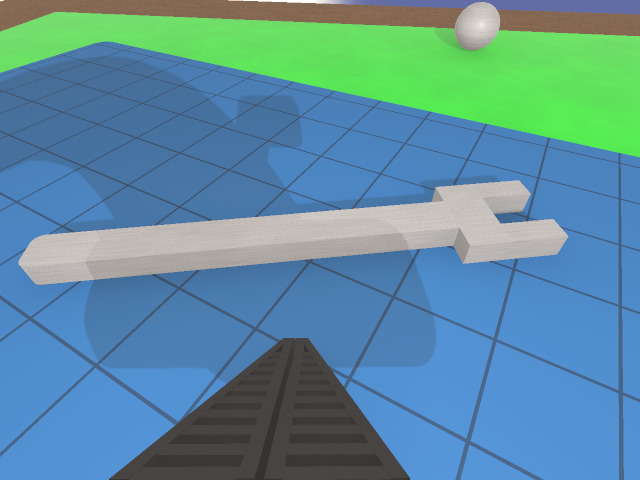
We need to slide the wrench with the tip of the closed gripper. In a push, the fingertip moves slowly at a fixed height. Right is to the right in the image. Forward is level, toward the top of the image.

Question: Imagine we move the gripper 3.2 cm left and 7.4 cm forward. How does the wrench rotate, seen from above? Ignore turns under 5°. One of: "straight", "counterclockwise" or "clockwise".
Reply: clockwise
